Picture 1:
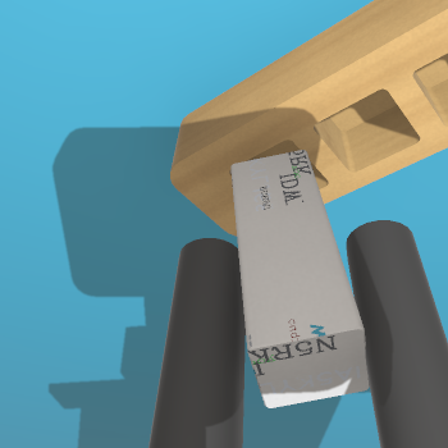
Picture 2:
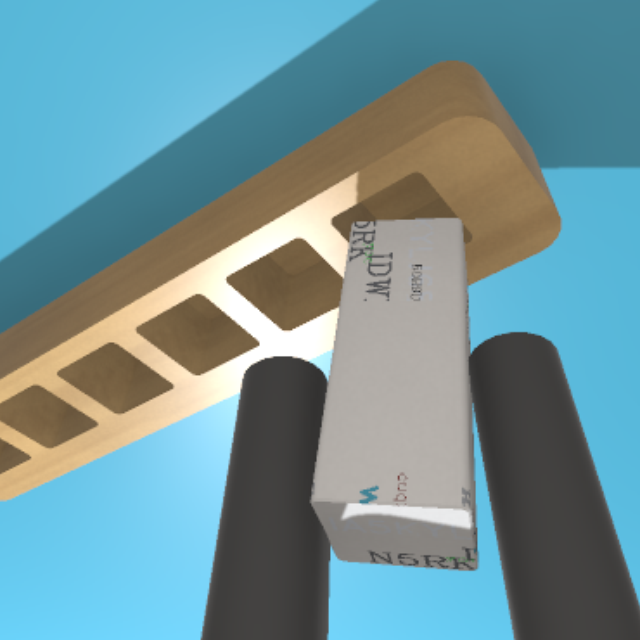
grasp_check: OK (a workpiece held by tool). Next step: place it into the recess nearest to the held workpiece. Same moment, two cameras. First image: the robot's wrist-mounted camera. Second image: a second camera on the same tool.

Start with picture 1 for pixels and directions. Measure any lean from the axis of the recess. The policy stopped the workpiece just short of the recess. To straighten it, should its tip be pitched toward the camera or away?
Its tip should be pitched toward the camera.

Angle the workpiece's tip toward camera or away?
toward

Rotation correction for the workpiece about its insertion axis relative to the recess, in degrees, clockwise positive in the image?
-26

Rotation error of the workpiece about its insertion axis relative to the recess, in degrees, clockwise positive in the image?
+26

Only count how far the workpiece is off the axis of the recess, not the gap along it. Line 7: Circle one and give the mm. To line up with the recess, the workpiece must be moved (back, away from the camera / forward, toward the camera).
Back, away from the camera, 2.1 mm

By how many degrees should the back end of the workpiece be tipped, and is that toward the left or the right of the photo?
6°, toward the left.

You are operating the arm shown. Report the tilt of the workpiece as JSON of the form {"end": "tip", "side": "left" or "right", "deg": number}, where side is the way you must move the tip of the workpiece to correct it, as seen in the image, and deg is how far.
{"end": "tip", "side": "right", "deg": 6}

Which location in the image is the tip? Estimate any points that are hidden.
(274, 185)

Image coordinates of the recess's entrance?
(279, 177)

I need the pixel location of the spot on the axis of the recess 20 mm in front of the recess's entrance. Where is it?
(282, 244)

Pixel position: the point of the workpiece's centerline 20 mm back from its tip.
(287, 250)

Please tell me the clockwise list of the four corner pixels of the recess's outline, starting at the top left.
(226, 171), (289, 137), (330, 184), (269, 212)

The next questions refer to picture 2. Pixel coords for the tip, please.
(411, 256)

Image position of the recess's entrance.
(402, 229)

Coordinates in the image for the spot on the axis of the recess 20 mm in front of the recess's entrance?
(410, 318)

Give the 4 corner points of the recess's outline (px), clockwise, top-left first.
(327, 220), (418, 169), (475, 239), (387, 282)

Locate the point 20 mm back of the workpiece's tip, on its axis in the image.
(406, 358)

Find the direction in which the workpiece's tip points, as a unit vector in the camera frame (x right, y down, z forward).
[0.14, -0.64, 0.76]

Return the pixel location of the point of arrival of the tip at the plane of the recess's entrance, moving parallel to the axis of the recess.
(409, 238)

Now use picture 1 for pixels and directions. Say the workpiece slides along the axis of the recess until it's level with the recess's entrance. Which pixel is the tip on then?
(273, 171)

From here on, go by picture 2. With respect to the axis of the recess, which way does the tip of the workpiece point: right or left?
right

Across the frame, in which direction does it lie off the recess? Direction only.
right

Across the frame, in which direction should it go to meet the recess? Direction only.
left
